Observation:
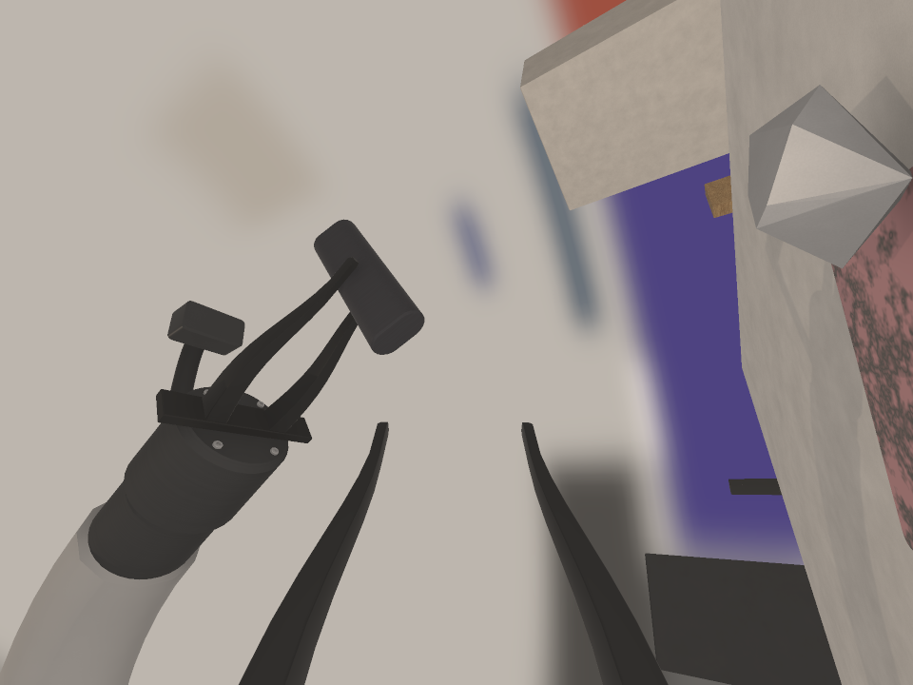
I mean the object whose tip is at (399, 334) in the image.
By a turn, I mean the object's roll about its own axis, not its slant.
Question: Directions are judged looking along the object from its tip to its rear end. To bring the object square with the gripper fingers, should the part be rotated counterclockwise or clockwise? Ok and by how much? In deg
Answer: 13 degrees counterclockwise
